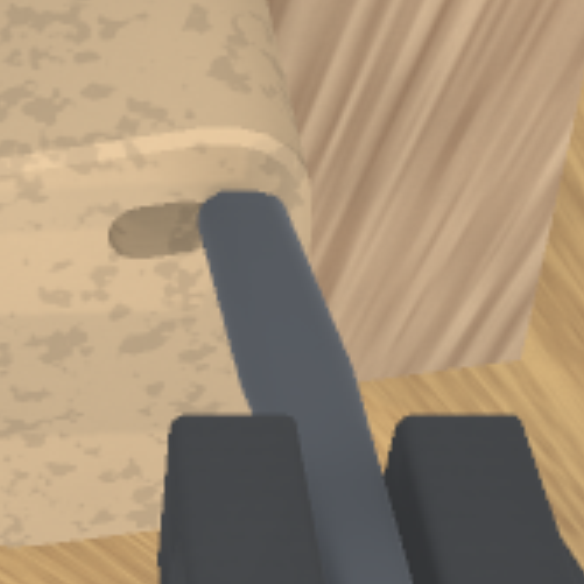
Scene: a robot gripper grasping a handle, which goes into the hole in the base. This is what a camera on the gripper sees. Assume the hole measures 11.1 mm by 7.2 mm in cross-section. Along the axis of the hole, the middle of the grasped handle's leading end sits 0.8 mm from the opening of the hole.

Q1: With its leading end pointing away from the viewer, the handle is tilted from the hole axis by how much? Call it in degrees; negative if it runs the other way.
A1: 24
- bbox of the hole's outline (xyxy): [108, 200, 216, 259]
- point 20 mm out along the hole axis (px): (185, 382)
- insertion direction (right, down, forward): [-0.06, -0.84, 0.54]

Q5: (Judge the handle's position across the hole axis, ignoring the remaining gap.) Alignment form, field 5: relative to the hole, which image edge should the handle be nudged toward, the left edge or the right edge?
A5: Left edge

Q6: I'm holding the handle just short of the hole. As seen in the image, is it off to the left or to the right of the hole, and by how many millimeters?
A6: To the right, 7.8 mm
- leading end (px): (237, 204)

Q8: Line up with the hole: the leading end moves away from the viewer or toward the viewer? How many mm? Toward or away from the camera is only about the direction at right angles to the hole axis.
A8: 2.2 mm away

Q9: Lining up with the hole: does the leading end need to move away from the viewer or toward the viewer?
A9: away
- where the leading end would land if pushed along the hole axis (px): (236, 198)

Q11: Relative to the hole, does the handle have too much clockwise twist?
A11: Yes.

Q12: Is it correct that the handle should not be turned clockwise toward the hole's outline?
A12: Yes
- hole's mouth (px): (162, 230)
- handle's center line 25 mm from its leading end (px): (271, 303)
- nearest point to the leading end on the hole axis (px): (163, 236)
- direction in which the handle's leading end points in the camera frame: [0.00, -0.55, 0.83]
